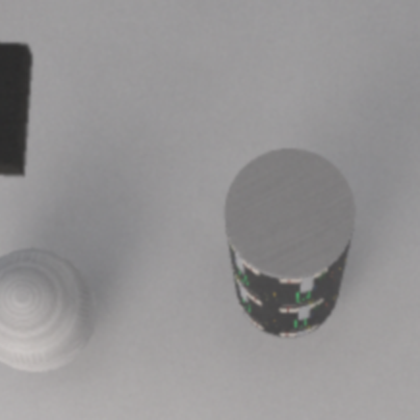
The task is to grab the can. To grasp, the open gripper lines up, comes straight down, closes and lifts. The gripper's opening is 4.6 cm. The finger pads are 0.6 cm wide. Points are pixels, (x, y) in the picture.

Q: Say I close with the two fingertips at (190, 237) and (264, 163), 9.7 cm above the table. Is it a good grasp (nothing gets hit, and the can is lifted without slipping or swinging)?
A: No
